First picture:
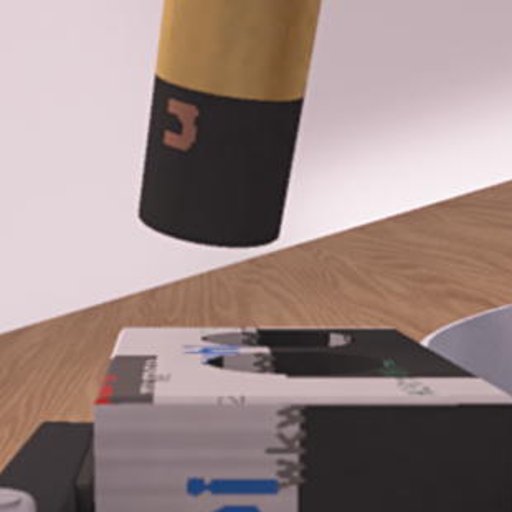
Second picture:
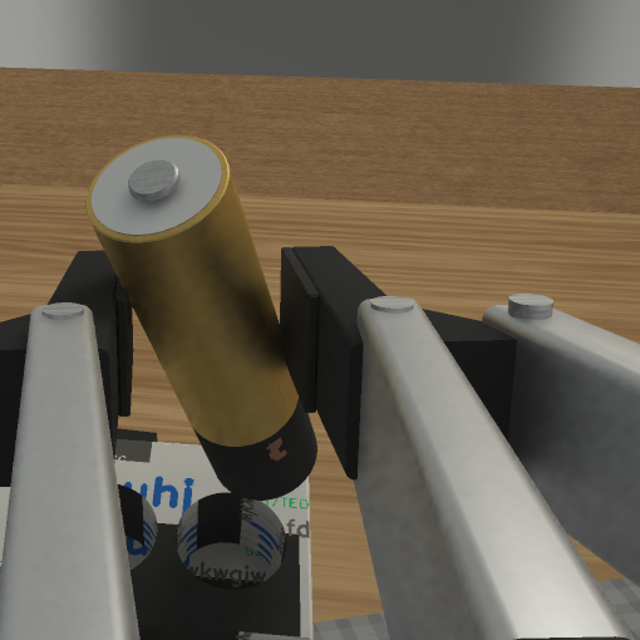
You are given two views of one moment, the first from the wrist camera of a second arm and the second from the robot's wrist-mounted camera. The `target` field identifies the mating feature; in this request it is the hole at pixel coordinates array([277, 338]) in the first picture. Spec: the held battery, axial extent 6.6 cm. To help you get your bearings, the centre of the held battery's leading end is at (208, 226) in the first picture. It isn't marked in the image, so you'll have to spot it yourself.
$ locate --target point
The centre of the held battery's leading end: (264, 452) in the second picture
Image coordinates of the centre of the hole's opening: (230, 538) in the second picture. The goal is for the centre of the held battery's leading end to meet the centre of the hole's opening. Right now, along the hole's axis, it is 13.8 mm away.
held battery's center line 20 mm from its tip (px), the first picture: (232, 64)
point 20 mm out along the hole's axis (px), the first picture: (280, 175)
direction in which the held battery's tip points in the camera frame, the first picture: [-0.14, 0.87, 0.47]
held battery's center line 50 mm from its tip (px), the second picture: (187, 264)
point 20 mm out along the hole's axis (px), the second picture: (236, 469)
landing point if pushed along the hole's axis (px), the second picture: (259, 499)
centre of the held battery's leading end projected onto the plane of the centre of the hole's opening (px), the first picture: (208, 334)

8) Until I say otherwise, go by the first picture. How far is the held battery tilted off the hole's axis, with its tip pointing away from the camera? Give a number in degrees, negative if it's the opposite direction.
15

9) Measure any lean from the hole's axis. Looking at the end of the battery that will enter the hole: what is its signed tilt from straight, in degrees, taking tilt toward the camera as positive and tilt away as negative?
-15°

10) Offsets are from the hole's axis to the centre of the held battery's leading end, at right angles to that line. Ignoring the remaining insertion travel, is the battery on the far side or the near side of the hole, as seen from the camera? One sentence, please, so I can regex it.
It is on the far side.

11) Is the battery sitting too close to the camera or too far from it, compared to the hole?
Too far

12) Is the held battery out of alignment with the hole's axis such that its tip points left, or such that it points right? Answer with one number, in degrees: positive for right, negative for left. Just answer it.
-9
